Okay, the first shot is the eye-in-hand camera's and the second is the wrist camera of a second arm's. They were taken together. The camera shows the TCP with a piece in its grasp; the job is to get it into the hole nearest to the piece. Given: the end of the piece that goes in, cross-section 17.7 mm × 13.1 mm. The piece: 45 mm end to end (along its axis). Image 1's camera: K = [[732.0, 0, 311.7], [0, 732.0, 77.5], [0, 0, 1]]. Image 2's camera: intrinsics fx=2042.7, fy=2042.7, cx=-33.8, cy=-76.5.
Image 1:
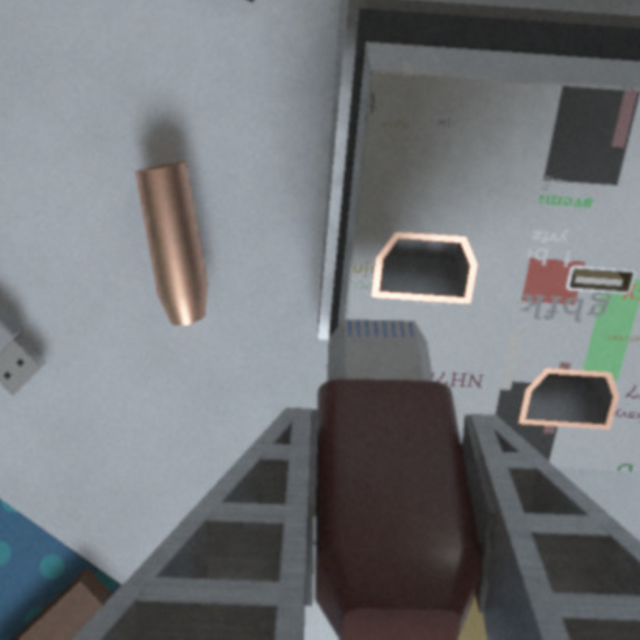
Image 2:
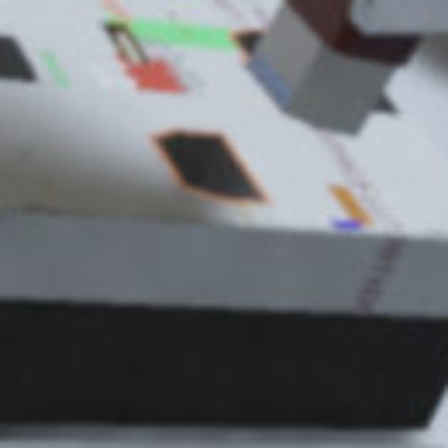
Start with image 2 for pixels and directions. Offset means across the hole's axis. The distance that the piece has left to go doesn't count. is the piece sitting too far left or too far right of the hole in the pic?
too far right
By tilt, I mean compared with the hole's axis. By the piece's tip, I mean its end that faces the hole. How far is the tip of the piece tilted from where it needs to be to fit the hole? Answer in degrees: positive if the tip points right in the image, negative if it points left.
-6°
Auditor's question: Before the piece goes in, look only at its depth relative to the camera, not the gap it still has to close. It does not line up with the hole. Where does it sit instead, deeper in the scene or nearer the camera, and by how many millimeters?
Nearer the camera, 7 mm
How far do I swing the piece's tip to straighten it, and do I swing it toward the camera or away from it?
5°, away from the camera
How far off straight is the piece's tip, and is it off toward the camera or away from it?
5°, toward the camera
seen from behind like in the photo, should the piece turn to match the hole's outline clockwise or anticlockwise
clockwise
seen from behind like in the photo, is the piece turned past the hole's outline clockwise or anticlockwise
anticlockwise
